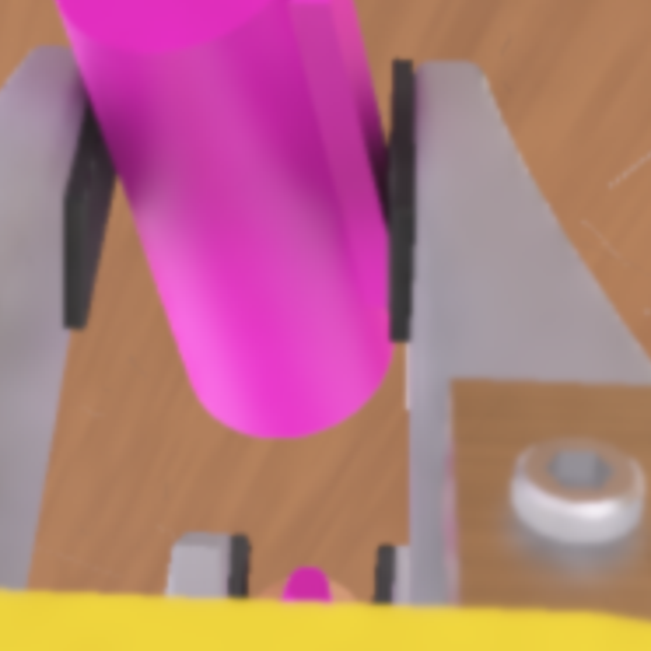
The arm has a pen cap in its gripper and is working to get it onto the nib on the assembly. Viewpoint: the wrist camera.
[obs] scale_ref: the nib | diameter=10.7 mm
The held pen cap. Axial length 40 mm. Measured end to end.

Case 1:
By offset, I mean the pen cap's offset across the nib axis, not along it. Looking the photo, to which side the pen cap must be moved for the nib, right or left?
Right

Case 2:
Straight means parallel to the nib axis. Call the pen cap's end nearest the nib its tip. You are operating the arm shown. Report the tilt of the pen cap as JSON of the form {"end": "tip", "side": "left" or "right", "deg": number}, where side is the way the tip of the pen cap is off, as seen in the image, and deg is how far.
{"end": "tip", "side": "right", "deg": 11}

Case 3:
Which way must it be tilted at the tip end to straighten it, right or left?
left

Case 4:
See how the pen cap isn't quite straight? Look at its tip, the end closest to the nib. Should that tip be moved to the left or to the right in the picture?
Left
